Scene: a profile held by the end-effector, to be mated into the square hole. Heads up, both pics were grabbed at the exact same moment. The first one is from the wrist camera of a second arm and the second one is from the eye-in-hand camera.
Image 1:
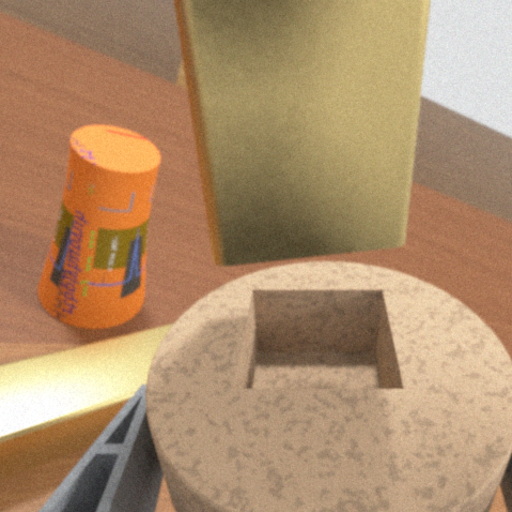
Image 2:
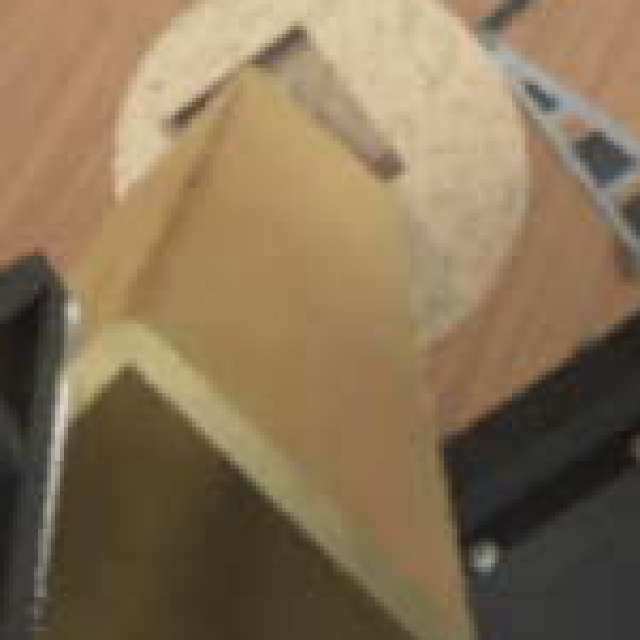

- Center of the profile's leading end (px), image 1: (298, 214)
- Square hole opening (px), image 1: (318, 332)
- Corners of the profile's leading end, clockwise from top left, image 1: (211, 189), (357, 177), (409, 246), (213, 268)
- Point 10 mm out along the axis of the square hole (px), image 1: (318, 293)
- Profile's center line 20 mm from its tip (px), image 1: (294, 95)
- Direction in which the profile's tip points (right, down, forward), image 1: [0.01, 0.84, 0.54]
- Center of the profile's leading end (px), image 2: (256, 199)
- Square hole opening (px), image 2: (280, 146)
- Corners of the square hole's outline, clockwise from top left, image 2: (155, 125), (299, 21), (408, 168), (262, 271)
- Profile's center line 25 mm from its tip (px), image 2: (243, 249)
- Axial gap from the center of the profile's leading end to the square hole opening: 27.3 mm
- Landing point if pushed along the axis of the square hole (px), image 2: (263, 159)
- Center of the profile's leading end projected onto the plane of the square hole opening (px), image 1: (300, 332)
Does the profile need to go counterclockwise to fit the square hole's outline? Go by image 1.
No
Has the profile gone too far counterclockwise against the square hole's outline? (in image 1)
Yes
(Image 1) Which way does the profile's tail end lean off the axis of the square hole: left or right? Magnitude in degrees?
1° left
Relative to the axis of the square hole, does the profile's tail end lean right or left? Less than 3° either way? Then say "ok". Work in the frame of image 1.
ok
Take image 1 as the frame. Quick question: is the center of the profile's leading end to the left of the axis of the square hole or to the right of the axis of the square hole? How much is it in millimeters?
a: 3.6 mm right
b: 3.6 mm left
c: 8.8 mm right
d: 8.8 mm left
b
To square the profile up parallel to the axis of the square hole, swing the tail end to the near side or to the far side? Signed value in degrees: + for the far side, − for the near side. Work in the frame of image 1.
-1
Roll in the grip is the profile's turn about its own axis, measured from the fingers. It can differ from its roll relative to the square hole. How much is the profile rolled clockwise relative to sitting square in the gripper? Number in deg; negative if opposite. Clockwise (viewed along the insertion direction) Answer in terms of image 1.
-21
